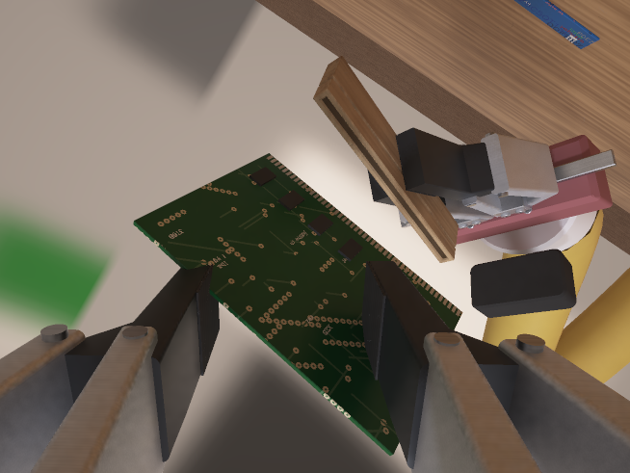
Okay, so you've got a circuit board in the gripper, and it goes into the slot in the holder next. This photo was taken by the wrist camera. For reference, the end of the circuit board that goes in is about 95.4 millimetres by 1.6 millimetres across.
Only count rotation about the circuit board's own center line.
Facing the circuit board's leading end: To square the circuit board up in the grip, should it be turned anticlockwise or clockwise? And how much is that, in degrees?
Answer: 26.9° clockwise

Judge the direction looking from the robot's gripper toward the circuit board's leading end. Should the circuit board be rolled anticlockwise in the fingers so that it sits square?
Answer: Yes
